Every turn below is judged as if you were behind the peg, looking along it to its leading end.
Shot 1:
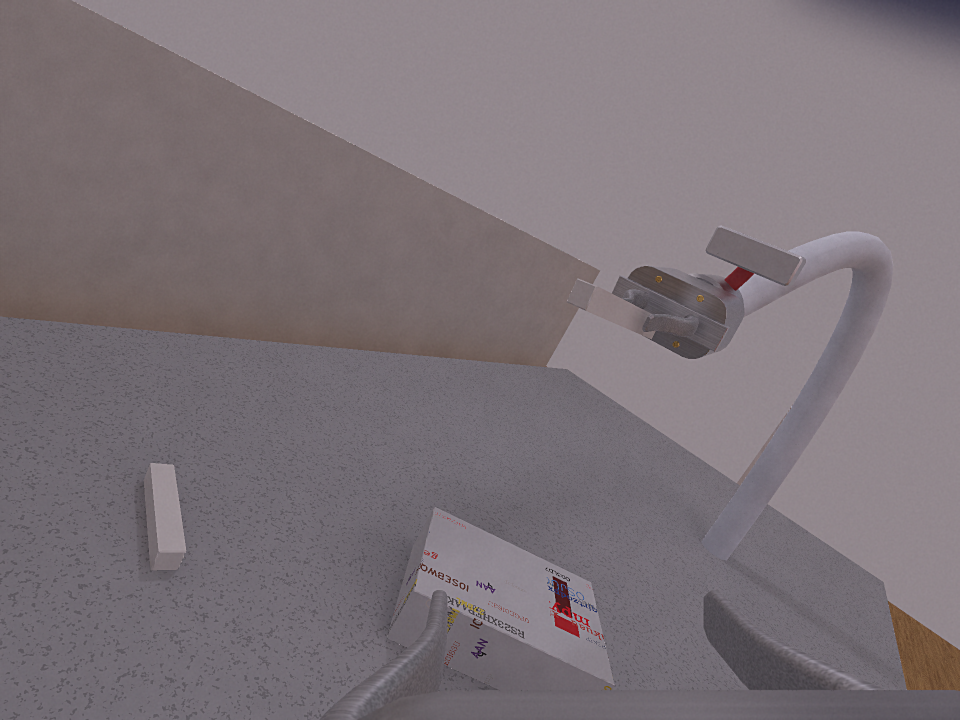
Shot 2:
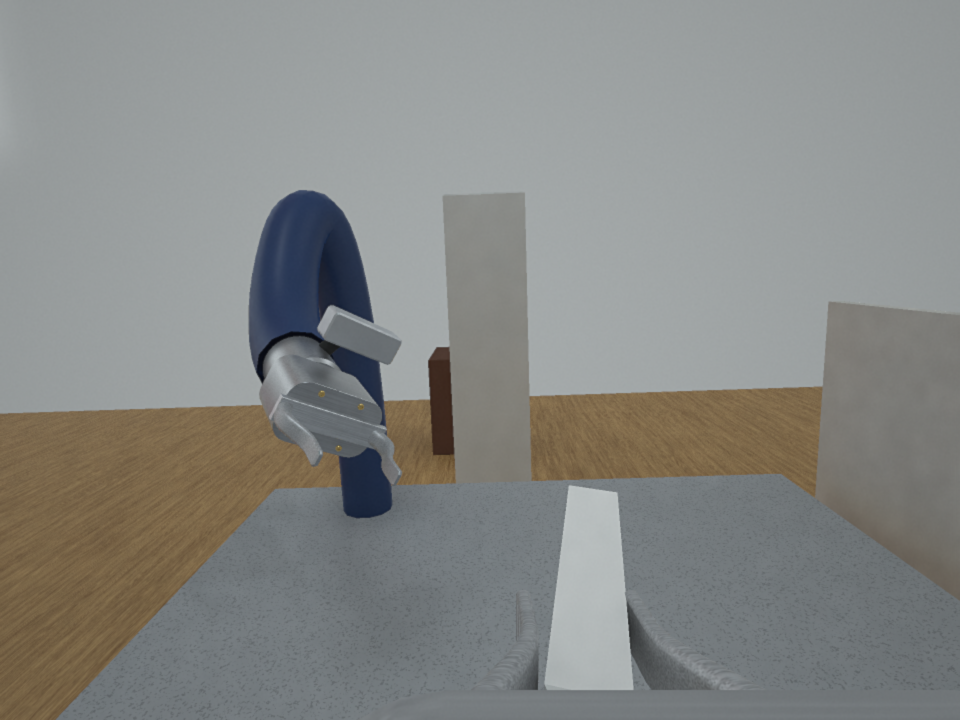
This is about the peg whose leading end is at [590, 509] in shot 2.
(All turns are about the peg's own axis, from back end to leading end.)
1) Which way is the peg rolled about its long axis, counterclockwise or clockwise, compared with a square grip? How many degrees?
4° clockwise

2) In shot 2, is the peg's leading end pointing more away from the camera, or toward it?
away

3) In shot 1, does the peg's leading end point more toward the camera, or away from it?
toward
